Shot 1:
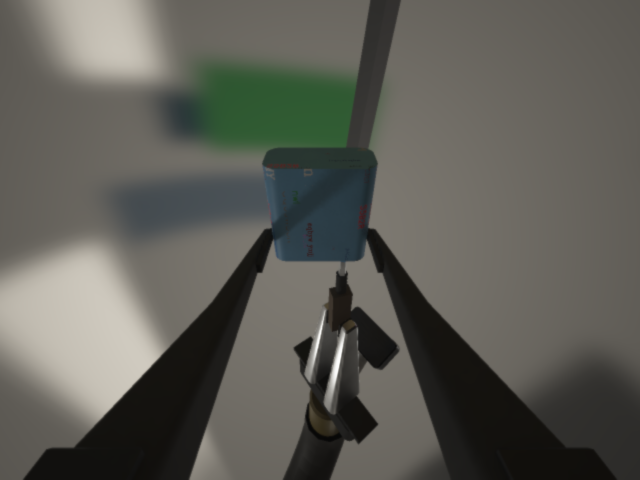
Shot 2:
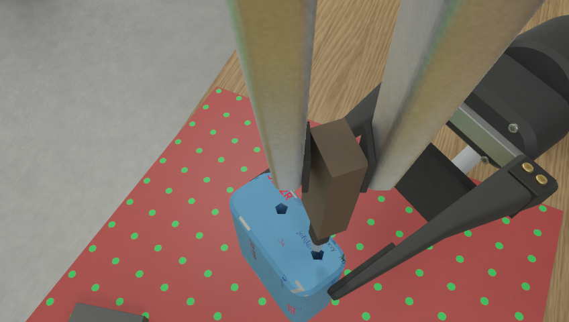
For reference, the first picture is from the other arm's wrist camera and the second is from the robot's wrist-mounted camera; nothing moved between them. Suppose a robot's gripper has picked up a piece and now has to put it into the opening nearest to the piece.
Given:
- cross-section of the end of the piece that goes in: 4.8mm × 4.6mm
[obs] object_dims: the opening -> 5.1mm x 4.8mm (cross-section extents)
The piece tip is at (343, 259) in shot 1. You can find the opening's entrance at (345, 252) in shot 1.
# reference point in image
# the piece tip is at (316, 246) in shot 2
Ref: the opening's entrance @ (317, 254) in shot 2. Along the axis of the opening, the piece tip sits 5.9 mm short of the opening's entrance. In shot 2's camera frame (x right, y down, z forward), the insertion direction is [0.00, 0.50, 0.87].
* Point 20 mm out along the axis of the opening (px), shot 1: (343, 275)
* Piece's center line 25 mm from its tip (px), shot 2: (322, 219)
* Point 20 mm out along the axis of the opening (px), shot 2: (321, 235)
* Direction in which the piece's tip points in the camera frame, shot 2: [-0.01, 0.50, 0.87]
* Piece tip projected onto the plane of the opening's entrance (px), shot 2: (315, 251)
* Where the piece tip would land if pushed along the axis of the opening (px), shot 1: (343, 252)
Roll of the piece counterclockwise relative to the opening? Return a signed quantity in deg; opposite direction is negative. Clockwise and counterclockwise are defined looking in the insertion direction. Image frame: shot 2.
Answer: -16
